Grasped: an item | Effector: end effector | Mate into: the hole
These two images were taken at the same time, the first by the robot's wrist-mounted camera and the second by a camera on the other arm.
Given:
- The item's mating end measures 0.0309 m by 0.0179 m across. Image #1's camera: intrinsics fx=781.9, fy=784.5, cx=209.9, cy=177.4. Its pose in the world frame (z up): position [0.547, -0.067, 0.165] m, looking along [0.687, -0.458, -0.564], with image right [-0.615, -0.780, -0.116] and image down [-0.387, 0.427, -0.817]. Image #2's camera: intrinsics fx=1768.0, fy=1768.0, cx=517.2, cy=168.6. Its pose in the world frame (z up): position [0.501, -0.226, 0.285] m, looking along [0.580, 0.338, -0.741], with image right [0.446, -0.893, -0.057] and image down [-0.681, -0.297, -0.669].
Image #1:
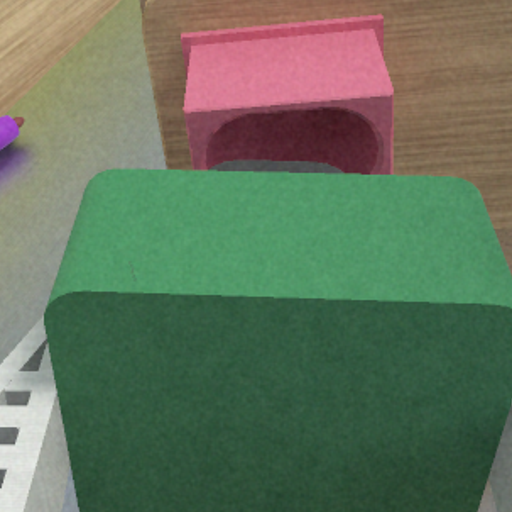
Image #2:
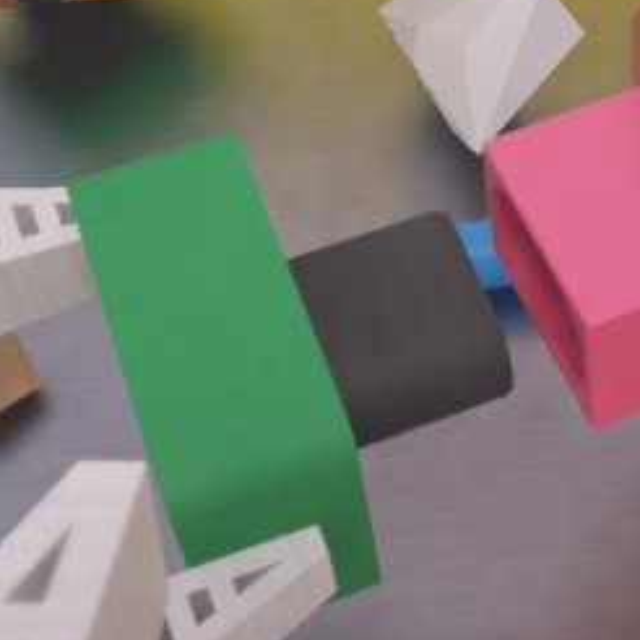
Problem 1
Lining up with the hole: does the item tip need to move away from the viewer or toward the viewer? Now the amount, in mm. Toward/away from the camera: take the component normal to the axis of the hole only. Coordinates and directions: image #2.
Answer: 4.7 mm toward
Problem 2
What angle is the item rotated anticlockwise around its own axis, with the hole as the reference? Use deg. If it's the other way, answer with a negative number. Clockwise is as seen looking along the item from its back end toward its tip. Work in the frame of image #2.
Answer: -6.0
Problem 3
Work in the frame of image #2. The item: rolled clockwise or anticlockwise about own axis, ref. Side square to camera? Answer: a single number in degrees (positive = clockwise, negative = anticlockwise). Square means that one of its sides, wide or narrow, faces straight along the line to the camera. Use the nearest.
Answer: -31.1
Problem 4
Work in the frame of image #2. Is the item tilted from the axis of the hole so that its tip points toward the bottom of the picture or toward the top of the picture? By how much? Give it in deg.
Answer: 1.3° down
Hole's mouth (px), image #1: (291, 159)
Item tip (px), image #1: (274, 200)
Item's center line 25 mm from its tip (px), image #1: (275, 296)
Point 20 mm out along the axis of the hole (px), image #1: (297, 226)
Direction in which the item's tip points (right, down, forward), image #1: [0.06, -0.57, 0.82]
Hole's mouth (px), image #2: (535, 285)
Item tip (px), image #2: (476, 299)
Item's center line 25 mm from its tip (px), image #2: (314, 356)
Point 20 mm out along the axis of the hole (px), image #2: (407, 333)
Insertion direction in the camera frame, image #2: [0.92, -0.33, 0.22]
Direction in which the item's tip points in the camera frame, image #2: [0.93, -0.31, 0.21]
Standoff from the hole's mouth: 8.0 mm
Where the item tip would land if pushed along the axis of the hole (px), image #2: (527, 280)
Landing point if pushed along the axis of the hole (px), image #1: (273, 174)
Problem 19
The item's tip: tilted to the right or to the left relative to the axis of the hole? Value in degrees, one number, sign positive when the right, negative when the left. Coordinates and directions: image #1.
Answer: 1.4
